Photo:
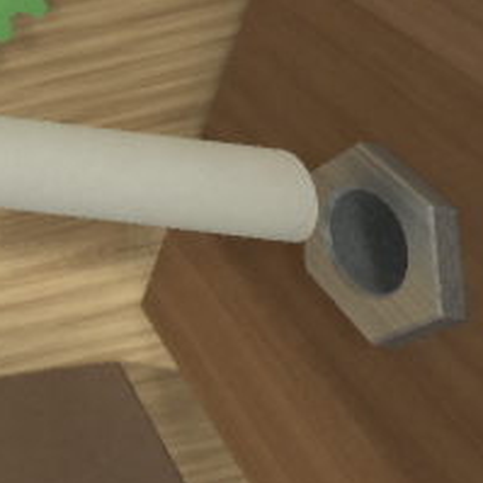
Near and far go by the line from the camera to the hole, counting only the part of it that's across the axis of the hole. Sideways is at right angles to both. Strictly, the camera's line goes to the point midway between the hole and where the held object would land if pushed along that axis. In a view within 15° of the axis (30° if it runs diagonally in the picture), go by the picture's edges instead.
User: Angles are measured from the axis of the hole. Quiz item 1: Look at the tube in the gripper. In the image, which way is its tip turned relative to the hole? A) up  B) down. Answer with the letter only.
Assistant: A
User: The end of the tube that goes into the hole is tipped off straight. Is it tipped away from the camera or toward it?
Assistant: toward
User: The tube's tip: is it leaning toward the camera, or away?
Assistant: toward
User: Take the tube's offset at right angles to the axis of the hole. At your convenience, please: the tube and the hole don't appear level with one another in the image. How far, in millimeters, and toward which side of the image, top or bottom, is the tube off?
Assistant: Toward the top, 4.2 mm
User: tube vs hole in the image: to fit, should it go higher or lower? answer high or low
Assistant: low
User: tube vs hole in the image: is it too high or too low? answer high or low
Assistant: high
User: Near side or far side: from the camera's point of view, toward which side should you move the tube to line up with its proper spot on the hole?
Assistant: Near side
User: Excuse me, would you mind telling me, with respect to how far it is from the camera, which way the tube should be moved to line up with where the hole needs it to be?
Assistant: Nearer the camera
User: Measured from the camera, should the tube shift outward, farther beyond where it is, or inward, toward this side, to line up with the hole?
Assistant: Inward
